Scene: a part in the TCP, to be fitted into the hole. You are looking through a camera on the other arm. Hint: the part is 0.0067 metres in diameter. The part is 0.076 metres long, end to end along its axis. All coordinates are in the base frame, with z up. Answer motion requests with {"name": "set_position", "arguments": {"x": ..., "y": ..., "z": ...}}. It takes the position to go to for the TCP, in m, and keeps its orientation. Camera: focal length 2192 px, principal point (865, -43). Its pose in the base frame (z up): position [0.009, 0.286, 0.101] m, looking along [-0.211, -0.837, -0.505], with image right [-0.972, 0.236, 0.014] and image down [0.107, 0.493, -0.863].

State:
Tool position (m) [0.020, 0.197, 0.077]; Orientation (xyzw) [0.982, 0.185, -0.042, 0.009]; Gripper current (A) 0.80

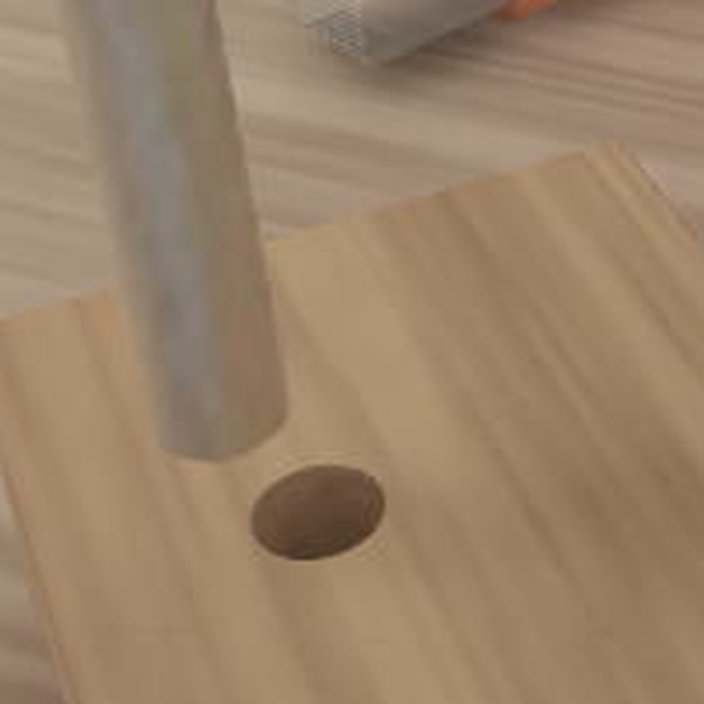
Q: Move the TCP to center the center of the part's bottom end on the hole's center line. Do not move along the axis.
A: {"name": "set_position", "arguments": {"x": 0.016, "y": 0.195, "z": 0.077}}
